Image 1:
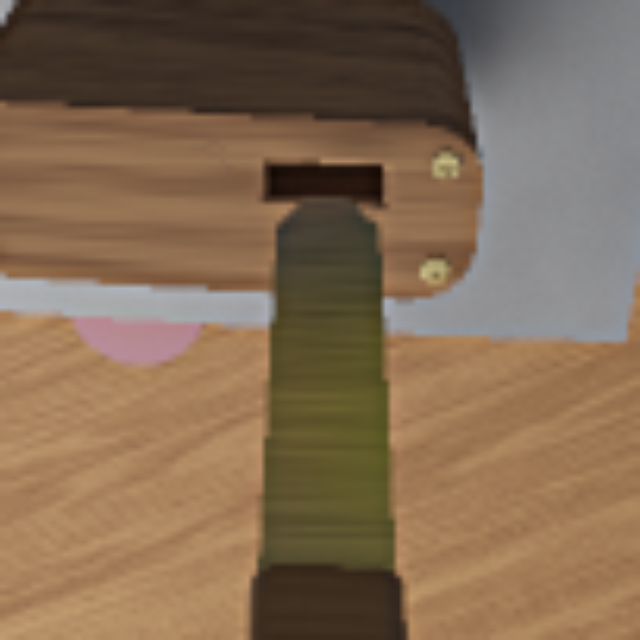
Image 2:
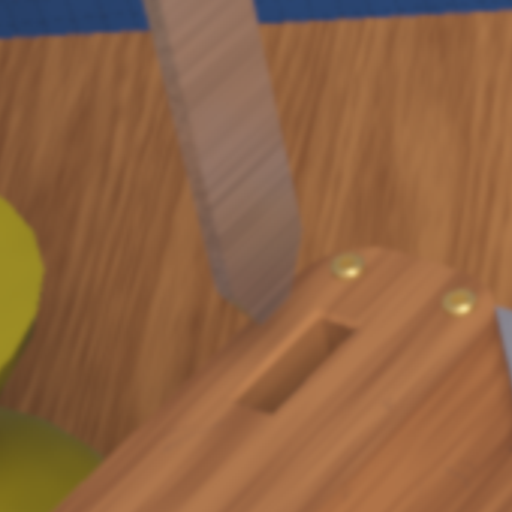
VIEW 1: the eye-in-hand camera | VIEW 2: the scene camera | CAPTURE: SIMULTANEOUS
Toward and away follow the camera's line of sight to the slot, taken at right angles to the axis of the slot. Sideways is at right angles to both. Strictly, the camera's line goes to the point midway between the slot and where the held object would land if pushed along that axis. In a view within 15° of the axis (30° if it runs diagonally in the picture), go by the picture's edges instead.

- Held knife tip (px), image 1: [328, 200]
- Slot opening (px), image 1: [326, 183]
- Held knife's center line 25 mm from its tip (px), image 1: [327, 313]
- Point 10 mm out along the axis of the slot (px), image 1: [326, 219]
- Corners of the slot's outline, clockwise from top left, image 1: [268, 162], [386, 168], [383, 203], [266, 197]
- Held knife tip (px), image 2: [271, 309]
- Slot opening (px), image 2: [295, 360]
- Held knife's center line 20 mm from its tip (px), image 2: [241, 182]
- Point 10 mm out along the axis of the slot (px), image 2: [276, 299]
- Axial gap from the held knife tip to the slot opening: 8 mm
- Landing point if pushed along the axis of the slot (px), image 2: [286, 356]
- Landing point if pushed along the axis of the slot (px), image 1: [328, 174]

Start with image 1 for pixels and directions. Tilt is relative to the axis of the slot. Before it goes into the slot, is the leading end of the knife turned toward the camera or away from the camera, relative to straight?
toward

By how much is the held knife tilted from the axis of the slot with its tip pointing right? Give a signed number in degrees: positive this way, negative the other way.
0

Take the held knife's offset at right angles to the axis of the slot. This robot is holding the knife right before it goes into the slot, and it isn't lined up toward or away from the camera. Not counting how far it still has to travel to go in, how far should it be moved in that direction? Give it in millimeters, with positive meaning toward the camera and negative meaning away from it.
-1 mm

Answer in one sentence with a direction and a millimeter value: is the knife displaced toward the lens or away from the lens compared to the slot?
It is displaced 1 mm toward the lens.

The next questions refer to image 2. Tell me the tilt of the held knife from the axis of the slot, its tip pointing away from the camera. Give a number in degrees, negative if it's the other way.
2

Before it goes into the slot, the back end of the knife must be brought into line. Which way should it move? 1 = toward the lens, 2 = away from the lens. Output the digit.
2
